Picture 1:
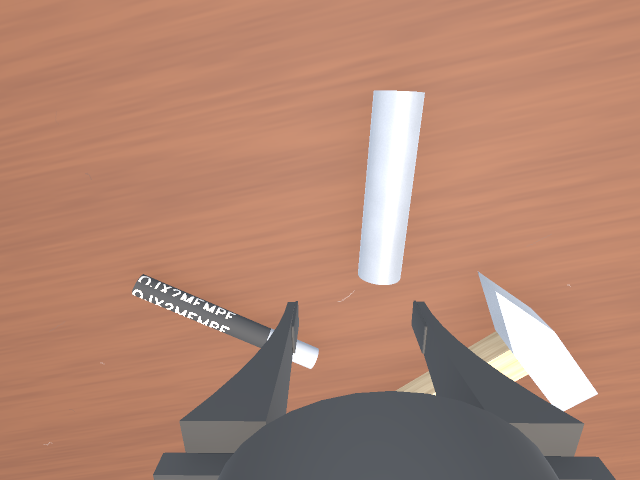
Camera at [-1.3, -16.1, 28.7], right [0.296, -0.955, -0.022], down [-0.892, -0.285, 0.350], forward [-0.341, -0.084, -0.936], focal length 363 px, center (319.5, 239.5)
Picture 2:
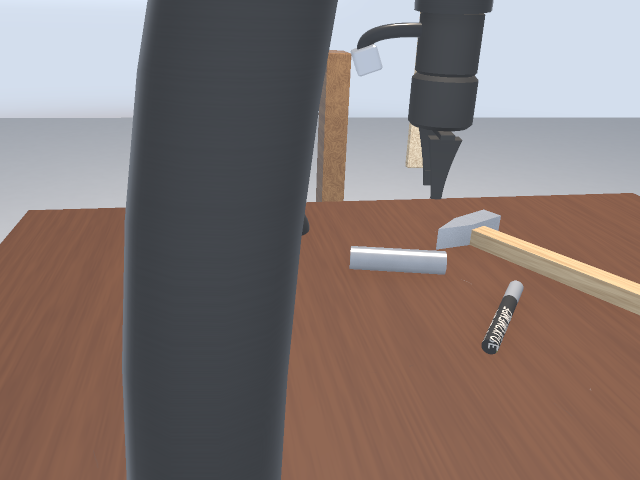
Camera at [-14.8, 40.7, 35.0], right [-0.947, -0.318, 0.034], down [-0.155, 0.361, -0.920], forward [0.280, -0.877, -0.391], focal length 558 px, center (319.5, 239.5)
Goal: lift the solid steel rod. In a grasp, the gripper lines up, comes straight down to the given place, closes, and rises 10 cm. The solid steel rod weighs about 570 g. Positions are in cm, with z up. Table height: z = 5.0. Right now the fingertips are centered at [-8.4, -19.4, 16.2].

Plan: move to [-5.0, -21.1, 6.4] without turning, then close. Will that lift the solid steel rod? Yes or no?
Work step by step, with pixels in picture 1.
Open fingertips: [352, 190] and [425, 189]
Their height above the table: 1.4 cm
Way in: clear.
The fingers overlap it by 1.5 cm from their tips.
Width at the pads: 2.8 cm
Once gripped, the pads press on it head-on.
Weight: about 570 g
Center of mass: [388, 191], 0.1 cm horizontally from the middle of where it's gripped
The pads can hold that.
Answer: Yes

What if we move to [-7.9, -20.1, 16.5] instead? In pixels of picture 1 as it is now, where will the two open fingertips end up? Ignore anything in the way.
[317, 311] and [434, 311]

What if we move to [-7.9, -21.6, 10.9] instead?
[348, 262] and [433, 261]

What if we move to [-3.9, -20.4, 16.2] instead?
[360, 216] and [488, 215]

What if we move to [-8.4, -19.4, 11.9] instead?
[305, 267] and [393, 266]

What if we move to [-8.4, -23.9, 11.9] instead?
[387, 291] and [475, 291]

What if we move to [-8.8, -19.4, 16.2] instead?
[295, 321] and [408, 321]

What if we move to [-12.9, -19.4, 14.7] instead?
[275, 373] and [369, 373]

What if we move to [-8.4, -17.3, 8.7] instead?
[273, 234] and [350, 234]
